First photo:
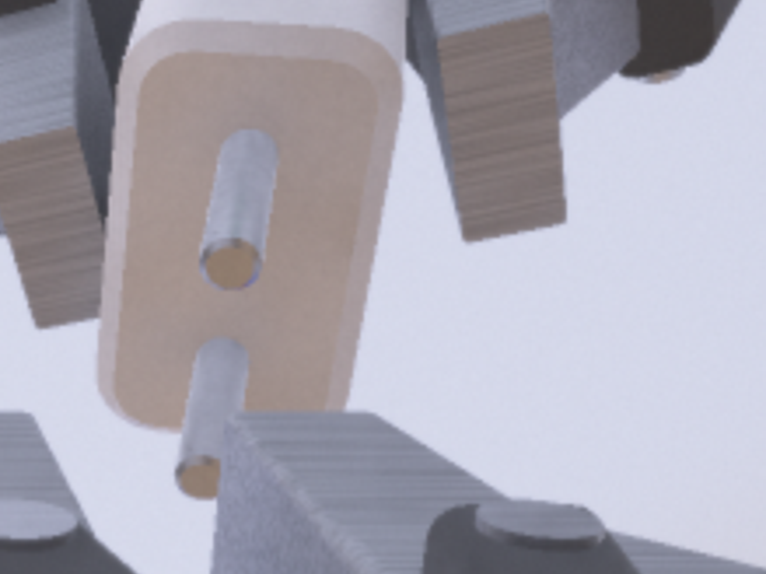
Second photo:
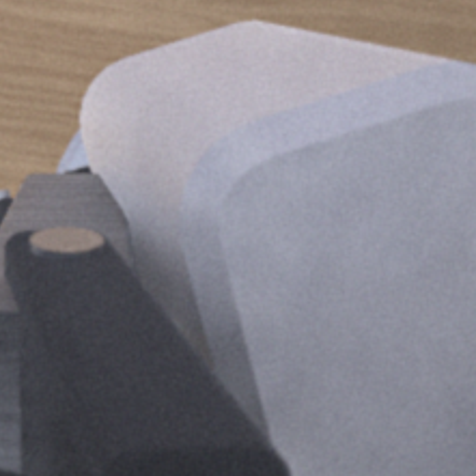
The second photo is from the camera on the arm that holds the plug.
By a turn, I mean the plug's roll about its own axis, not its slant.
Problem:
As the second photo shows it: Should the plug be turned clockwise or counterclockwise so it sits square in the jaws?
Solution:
Clockwise
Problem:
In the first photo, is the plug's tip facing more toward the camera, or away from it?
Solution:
Toward
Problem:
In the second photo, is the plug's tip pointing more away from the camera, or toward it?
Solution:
Away
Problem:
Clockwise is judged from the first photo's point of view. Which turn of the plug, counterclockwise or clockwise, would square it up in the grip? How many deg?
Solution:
17° counterclockwise
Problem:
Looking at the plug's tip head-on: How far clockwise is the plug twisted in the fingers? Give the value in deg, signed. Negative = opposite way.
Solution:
+17
